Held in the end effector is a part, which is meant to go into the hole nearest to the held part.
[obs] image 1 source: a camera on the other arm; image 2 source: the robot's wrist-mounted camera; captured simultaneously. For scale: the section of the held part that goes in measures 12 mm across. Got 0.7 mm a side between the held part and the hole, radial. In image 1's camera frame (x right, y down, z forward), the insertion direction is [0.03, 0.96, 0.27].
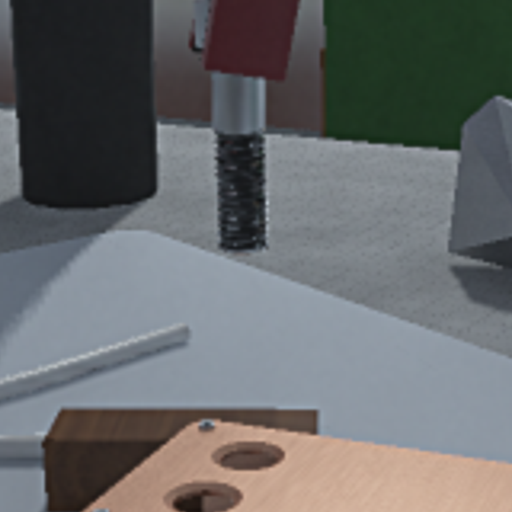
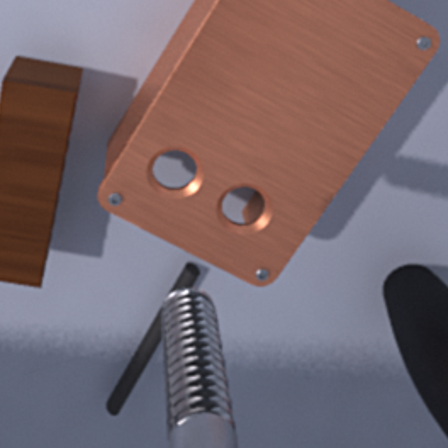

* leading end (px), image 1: (243, 247)
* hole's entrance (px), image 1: (248, 455)
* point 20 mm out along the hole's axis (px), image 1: (245, 375)
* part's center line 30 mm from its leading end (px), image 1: (239, 116)
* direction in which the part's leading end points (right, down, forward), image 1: [0.03, 0.96, 0.27]
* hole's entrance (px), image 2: (175, 172)
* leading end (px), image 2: (188, 309)
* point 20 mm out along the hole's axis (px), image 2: (179, 216)
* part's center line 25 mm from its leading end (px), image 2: (201, 428)
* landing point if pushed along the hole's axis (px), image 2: (173, 172)
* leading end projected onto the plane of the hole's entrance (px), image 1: (249, 454)
